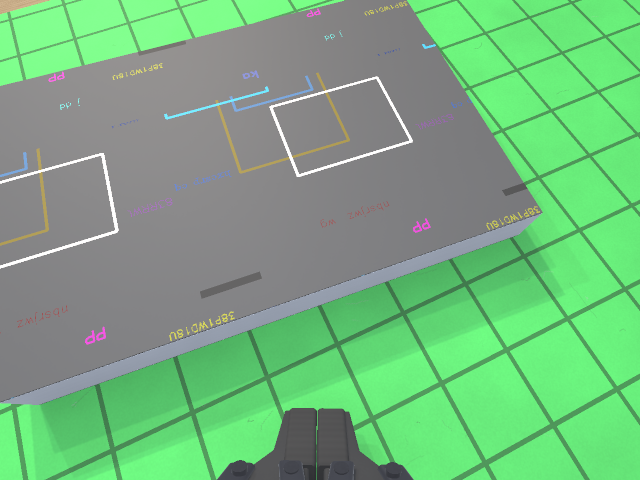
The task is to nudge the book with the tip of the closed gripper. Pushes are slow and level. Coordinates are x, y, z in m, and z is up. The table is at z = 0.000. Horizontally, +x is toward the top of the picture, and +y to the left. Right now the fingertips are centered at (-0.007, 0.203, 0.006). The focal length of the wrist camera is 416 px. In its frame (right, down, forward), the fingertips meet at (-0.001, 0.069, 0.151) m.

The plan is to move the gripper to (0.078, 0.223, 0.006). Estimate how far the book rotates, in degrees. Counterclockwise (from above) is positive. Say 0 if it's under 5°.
0

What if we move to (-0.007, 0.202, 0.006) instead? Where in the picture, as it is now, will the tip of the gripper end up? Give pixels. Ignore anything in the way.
(319, 430)
